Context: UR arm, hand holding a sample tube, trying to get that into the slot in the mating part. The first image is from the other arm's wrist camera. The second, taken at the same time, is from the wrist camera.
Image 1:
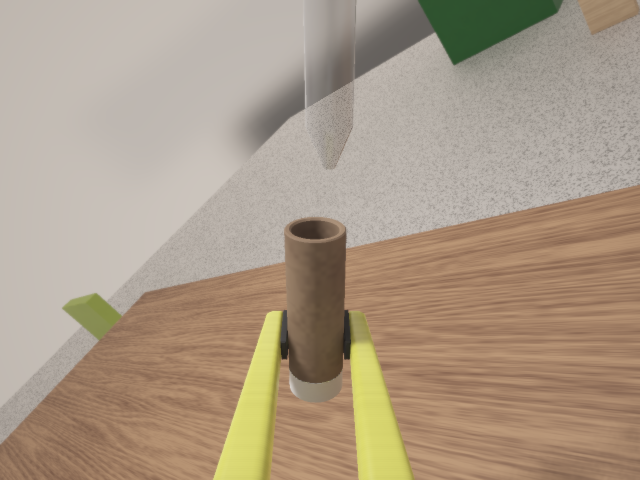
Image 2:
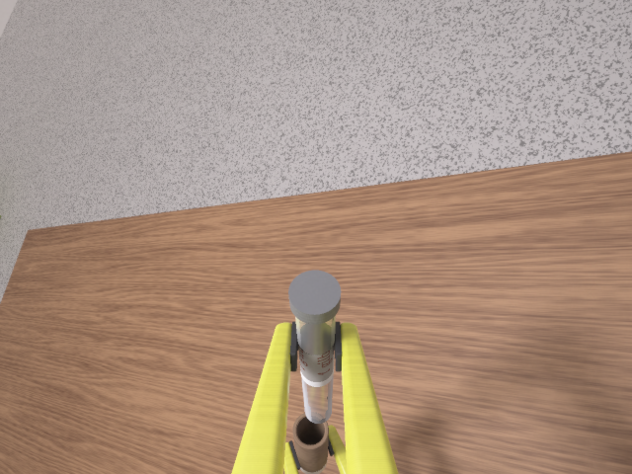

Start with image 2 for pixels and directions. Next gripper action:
Move the sample tube 4 mm left. Then push it straight in.
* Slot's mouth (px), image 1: (315, 228)
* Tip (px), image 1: (329, 168)
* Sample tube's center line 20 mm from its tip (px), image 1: (329, 89)
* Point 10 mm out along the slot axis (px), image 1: (315, 195)
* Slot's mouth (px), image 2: (310, 429)
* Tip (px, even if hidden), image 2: (318, 417)
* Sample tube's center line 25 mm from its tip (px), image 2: (318, 398)
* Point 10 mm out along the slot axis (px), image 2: (310, 423)
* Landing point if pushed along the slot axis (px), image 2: (318, 429)
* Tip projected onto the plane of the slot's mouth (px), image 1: (328, 229)
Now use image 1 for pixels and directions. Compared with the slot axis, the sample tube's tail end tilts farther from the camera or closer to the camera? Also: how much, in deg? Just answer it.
0°
